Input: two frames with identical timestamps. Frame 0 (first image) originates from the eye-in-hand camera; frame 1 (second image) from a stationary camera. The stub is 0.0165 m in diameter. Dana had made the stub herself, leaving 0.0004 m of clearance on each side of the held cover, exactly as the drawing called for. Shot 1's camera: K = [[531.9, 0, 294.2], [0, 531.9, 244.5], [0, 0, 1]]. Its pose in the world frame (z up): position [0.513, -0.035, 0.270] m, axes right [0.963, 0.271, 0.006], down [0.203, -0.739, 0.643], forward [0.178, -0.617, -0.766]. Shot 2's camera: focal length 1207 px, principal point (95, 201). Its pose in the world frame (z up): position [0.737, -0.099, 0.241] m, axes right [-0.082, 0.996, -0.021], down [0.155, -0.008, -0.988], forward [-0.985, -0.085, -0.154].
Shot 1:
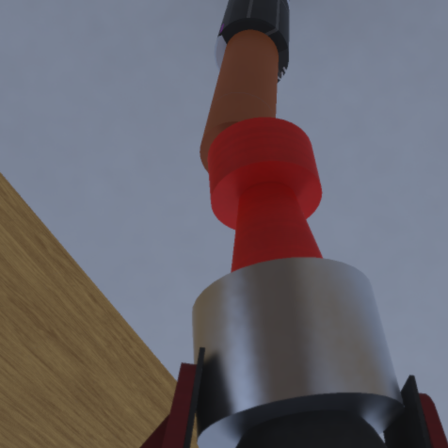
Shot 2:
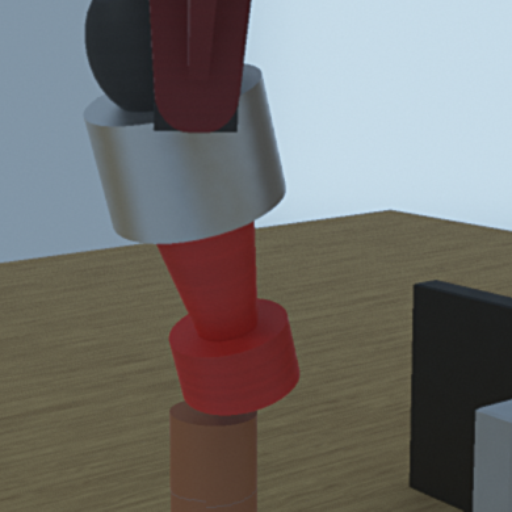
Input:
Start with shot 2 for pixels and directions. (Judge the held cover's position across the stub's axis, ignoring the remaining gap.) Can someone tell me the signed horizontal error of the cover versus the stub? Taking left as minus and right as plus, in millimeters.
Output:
+5 mm
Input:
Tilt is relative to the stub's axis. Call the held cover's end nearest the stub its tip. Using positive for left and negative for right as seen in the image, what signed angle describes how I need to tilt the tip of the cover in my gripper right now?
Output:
12°
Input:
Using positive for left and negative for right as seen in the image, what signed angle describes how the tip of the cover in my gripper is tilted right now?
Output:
-12°
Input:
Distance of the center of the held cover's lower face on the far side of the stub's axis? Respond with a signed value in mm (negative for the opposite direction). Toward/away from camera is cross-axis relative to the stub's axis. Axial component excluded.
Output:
-4
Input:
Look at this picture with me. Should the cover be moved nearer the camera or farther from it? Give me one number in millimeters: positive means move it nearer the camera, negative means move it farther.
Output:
-4 mm
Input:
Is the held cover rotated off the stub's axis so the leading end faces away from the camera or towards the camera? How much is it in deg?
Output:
Away, 12°
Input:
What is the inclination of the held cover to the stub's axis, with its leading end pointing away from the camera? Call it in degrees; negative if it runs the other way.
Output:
12
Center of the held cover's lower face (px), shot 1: (260, 156)
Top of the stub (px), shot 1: (236, 155)
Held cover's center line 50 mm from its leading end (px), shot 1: (295, 387)
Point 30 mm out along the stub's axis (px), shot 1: (224, 241)
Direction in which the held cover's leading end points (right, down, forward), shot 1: [-0.15, -0.81, 0.57]
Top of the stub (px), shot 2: (213, 411)
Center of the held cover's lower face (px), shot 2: (241, 383)
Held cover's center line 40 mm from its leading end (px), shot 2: (193, 184)
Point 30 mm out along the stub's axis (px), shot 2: (212, 255)
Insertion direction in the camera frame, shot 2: [0.02, 0.99, 0.15]
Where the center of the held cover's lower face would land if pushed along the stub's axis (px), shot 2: (241, 419)
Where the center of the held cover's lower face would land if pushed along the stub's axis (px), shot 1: (261, 140)
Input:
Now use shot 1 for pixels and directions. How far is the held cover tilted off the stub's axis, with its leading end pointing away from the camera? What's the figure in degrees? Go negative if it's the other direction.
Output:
-14
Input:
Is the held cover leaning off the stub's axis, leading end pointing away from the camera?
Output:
No
